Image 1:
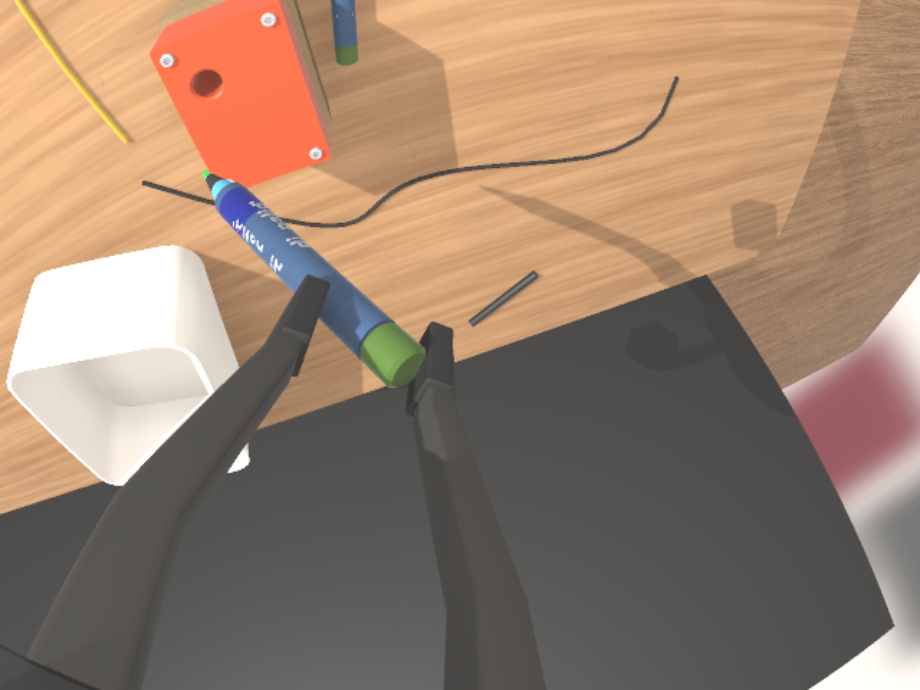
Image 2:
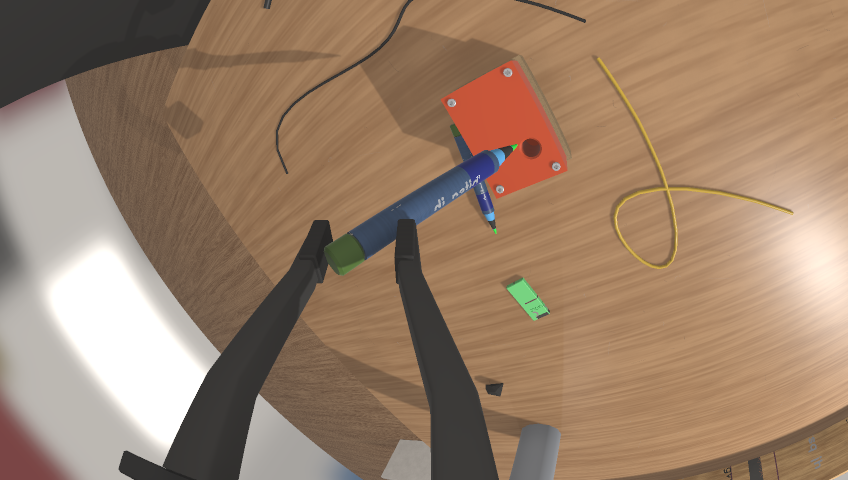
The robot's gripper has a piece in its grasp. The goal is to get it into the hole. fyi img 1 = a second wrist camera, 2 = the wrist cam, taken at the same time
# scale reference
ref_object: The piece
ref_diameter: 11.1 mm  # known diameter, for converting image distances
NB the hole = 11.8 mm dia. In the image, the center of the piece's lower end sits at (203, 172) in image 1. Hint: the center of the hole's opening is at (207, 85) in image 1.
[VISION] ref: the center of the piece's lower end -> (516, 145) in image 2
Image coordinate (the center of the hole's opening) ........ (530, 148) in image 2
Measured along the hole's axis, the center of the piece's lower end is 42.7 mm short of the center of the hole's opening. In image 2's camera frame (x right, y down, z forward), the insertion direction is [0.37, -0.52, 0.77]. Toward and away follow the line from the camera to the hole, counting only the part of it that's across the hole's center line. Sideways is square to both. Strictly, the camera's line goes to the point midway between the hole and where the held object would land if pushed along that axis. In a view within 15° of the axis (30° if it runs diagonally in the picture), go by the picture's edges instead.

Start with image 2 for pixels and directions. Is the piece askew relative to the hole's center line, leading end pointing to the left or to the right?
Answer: Right
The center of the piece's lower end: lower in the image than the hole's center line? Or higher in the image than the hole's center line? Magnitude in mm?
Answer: Higher, 11.7 mm
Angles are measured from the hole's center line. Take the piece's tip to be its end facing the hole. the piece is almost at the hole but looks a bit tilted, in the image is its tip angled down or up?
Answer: its tip is angled up.
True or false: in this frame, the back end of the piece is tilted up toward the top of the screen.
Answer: False
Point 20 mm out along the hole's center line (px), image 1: (201, 107)
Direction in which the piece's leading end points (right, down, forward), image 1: [-0.71, -0.60, 0.38]
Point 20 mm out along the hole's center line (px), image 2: (527, 157)
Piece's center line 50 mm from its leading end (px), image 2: (445, 188)
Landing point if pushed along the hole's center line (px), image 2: (524, 128)
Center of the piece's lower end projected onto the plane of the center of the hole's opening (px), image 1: (214, 113)
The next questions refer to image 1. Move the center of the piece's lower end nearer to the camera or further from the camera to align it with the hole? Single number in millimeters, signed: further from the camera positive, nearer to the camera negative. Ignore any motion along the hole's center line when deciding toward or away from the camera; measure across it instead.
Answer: -11.6
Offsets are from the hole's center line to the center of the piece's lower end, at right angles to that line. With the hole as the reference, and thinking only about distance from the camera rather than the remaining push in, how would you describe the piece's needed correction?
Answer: Closer to the camera
